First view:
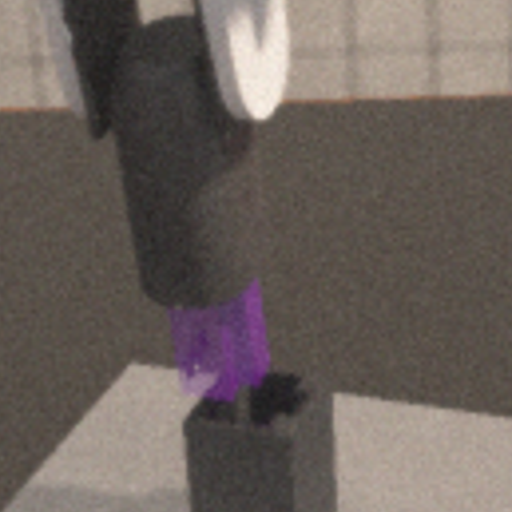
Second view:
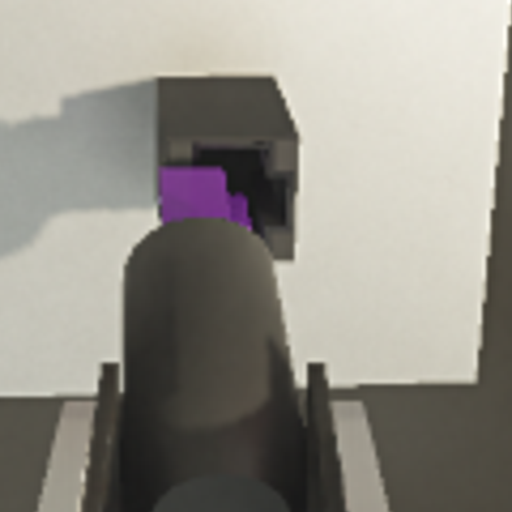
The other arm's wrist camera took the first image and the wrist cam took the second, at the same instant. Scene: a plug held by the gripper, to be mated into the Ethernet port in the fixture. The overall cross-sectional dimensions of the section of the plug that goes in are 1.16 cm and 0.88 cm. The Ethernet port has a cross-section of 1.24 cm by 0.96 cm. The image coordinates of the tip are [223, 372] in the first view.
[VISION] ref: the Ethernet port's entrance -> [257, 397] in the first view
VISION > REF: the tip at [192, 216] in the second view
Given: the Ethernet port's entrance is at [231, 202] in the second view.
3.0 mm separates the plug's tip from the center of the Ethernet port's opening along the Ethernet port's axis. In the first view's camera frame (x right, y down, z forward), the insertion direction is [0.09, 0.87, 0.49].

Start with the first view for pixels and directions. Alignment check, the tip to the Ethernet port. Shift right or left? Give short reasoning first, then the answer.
Tip at [223, 372], Ethernet port at [257, 397]
Gap along the axis ≈ 3.0 mm
Pushed straight in, it lands at [224, 392]
Its miss has a component of 32.9 px left
Scale that way ≈ 7.96 px/mm
Offset = 32.9 / 7.96 = 4.1 mm
Answer: right
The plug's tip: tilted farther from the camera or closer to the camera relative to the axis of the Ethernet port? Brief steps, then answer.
If it were straight, the plug would be seen about 61° from end-on
It's seen about 56° from end-on
Its tail end leans 61 - 56 = 5° closer to the camera, so its tip points farther from the camera
Answer: farther
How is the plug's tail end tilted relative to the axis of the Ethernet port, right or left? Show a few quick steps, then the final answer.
Tip at [223, 372]
30 mm back along its center line: [189, 162]
If it were straight, that would be at [206, 152]
The difference has a component of 17.6 px left
At about 8.48 px/mm, that's 17.6 / 8.48 = 2.1 mm
Its tail end leans asin(2.1 / 30) = 4° that way, so its tip points right
Answer: left
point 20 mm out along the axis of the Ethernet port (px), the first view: [248, 254]
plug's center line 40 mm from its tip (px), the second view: [214, 488]
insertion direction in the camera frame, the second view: [-0.09, -0.30, 0.95]
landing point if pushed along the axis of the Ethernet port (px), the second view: [190, 204]
